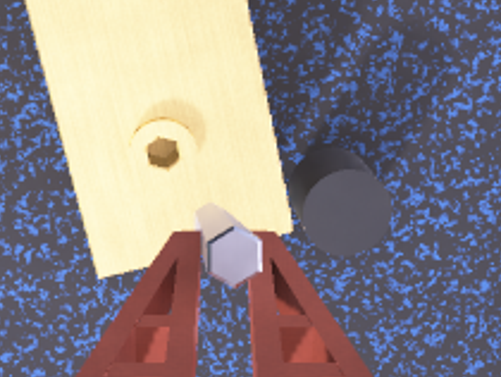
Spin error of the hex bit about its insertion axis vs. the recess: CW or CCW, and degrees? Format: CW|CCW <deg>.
CW 12
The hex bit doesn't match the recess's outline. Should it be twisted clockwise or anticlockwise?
anticlockwise
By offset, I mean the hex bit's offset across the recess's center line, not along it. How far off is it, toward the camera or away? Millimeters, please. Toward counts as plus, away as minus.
-8.2 mm
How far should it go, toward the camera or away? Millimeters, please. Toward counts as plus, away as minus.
+8.2 mm
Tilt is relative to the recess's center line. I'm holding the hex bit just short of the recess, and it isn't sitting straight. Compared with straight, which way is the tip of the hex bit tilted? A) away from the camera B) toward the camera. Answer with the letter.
A
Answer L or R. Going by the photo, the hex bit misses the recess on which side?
R
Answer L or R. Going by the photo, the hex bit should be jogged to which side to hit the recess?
L
